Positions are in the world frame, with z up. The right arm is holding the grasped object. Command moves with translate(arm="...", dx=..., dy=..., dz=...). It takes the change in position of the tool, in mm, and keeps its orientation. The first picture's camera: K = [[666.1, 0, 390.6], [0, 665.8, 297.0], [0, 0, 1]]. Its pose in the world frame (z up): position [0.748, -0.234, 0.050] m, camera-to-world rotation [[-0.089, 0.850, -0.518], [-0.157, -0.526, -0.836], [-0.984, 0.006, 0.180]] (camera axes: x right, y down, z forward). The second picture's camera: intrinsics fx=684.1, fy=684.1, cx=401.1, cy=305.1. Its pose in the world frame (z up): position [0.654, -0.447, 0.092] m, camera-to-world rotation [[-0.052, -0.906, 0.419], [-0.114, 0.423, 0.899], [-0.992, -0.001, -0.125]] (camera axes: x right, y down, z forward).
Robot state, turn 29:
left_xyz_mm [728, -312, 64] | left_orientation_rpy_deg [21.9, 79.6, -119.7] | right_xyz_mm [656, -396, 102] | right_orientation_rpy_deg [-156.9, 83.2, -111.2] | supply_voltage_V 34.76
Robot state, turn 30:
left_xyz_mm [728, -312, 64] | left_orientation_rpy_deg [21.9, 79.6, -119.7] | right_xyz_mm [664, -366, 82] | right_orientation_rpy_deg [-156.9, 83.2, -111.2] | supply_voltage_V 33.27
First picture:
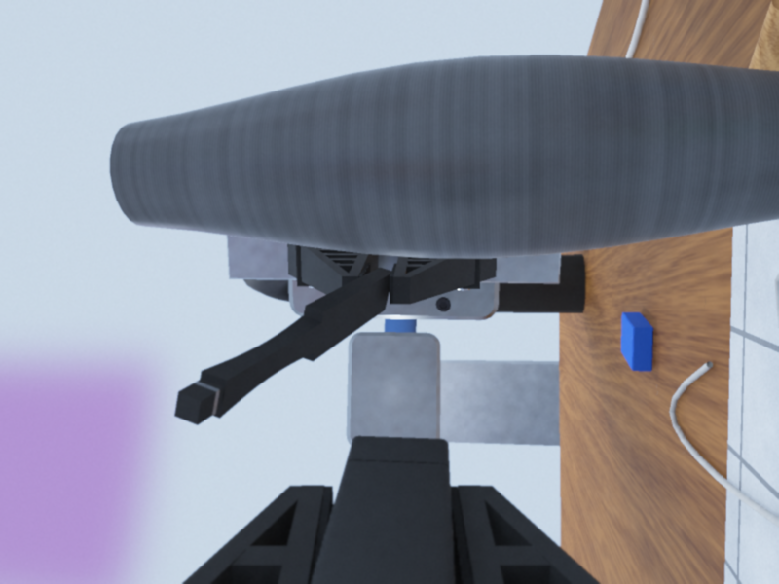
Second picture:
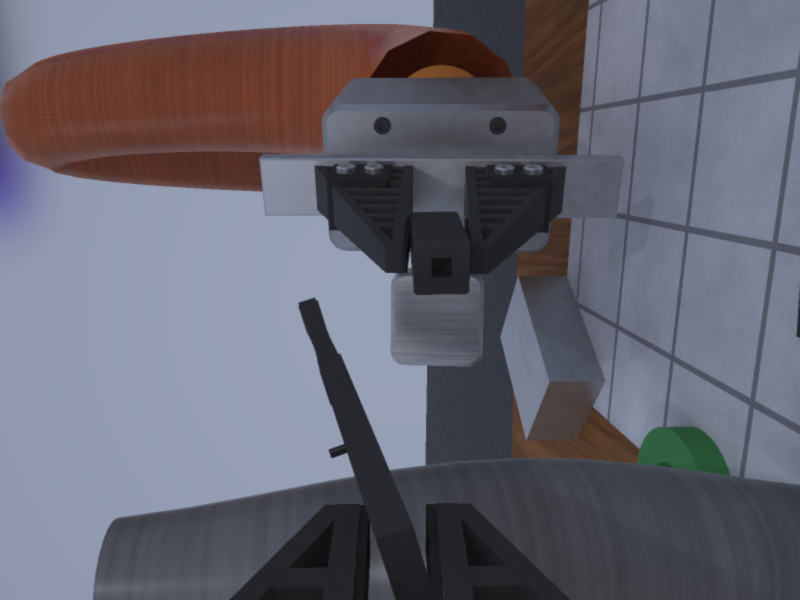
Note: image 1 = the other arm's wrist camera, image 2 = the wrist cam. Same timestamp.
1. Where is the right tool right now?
[664, -366, 82]
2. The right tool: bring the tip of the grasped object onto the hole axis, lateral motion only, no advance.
translate(arm="right", dx=4, dy=-8, dz=-28)
